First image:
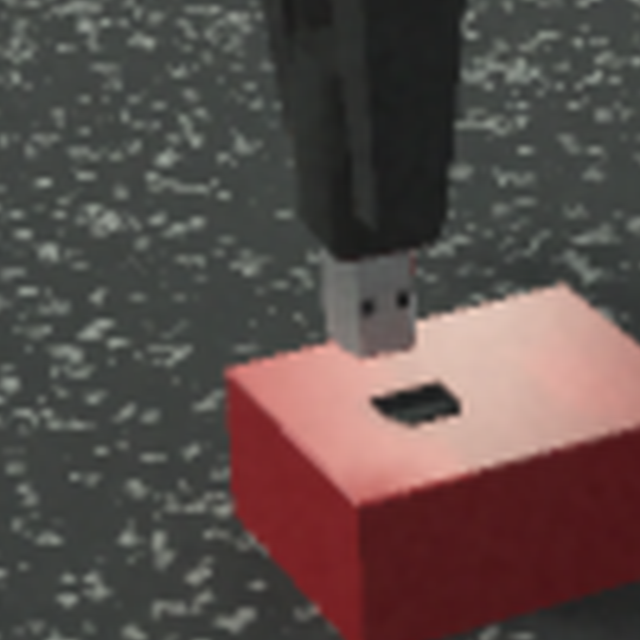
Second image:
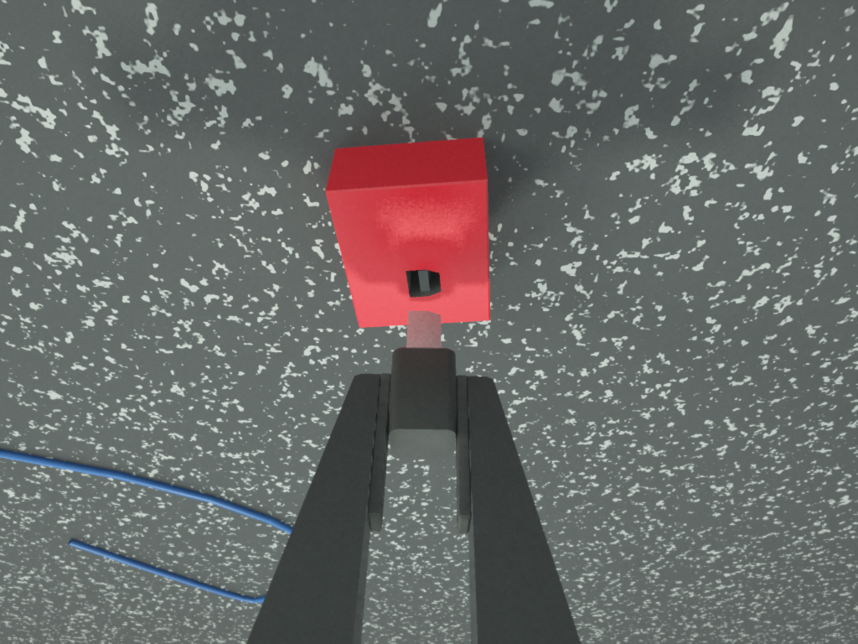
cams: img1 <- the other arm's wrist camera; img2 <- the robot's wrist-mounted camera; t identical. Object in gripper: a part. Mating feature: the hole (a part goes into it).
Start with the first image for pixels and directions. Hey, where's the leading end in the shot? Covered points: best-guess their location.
[376, 340]
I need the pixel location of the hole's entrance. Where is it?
[419, 405]
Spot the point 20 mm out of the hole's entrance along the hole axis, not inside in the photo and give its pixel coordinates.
[413, 223]
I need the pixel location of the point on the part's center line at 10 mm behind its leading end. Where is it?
[370, 248]
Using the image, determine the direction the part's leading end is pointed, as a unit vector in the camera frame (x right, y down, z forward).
[0.04, 0.94, 0.33]
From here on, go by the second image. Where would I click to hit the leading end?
[424, 322]
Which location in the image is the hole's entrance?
[424, 283]
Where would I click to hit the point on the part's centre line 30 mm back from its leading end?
[422, 437]
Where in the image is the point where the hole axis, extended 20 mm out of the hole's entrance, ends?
[422, 348]
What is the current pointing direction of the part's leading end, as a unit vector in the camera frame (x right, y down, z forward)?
[0.01, -0.73, 0.68]
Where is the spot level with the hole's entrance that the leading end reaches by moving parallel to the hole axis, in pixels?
[425, 297]
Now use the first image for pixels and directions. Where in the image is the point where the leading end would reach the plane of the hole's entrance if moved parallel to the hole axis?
[379, 414]
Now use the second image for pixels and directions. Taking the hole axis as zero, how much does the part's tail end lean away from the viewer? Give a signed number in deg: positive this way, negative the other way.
+1
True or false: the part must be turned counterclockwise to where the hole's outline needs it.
True
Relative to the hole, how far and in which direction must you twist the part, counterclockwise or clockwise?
Twist it 6° counterclockwise.
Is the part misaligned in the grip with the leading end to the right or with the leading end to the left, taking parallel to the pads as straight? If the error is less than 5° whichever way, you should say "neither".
neither
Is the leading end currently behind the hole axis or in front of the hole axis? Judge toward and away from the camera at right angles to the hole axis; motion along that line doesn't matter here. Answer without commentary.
Behind
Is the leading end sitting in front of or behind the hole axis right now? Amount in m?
Behind, 0.004 m
